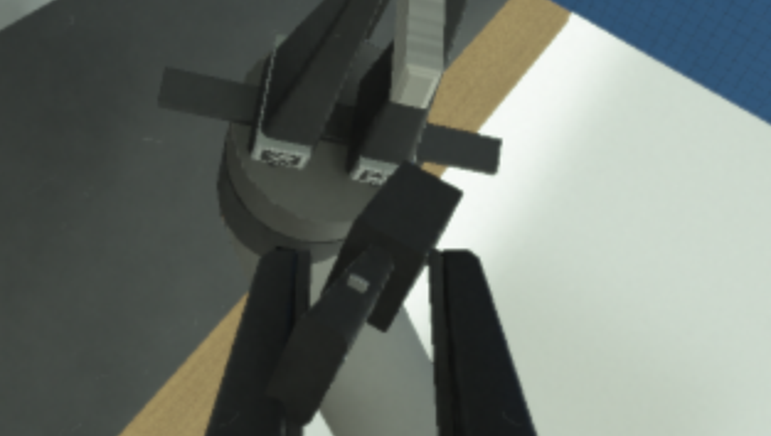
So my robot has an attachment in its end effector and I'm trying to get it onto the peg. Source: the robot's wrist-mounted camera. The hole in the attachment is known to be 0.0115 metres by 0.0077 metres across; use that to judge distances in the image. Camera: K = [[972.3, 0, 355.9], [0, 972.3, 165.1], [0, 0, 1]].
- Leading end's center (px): (416, 210)
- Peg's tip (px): (415, 91)
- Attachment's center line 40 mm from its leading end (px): (330, 335)
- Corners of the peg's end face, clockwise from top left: (410, 74), (433, 79), (420, 108), (398, 103)
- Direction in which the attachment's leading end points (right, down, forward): [0.34, -0.37, 0.87]
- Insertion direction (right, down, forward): [0.07, -0.78, 0.62]
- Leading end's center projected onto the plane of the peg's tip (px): (422, 73)

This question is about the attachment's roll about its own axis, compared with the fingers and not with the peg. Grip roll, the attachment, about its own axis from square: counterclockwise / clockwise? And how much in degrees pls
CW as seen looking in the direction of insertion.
Clockwise, 23°

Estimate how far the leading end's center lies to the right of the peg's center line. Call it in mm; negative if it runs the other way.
1.1

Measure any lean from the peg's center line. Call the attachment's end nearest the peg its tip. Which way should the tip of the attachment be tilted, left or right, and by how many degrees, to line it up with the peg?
Left, 15 degrees

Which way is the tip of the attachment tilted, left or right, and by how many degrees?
Right, 15 degrees

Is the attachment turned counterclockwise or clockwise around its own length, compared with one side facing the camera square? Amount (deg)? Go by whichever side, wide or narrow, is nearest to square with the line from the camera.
Counterclockwise, 7°

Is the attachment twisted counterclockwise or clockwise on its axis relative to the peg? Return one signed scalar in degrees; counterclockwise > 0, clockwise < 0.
-3

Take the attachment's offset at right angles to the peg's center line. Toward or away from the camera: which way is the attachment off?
Toward the camera

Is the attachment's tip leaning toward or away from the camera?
It's leaning away from the camera.

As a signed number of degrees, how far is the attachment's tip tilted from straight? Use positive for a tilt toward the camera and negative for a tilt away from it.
-28°
